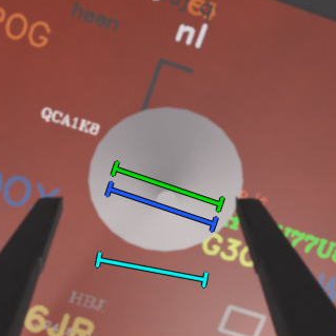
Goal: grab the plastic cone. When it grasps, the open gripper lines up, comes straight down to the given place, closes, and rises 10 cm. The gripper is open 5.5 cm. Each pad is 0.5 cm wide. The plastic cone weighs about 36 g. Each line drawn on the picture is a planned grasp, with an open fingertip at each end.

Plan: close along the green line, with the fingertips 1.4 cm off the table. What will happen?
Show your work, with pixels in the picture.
Open fingertips: (114, 168) and (220, 204)
Way in: clear.
The fingers overlap it by 0.8 cm from their tips.
They meet a corner or a slope.
That's too steep for friction to hold.
Answer: It slips out of the fingers as they lift.
